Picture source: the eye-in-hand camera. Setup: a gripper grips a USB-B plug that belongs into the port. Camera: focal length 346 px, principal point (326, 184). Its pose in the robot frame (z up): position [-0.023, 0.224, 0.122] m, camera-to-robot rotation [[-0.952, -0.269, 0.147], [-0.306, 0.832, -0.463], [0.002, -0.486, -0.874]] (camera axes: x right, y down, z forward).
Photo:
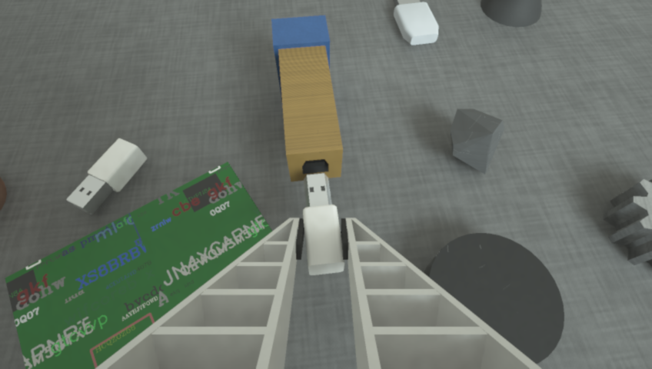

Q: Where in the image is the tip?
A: (315, 179)
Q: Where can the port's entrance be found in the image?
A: (315, 166)
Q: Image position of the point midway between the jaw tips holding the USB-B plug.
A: (322, 225)
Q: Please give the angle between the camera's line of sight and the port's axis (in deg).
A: 58
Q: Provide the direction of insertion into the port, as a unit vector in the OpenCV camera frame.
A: [-0.12, -0.87, 0.48]
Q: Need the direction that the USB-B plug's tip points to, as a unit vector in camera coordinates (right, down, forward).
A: [-0.12, -0.86, 0.50]
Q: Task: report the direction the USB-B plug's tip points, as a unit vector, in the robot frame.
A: [0.42, -0.91, -0.02]
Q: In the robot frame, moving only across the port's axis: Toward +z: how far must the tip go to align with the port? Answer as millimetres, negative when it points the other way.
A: 1
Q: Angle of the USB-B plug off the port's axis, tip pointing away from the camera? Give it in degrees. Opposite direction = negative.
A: 1
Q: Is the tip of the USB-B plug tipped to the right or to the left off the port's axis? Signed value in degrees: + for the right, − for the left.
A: 0
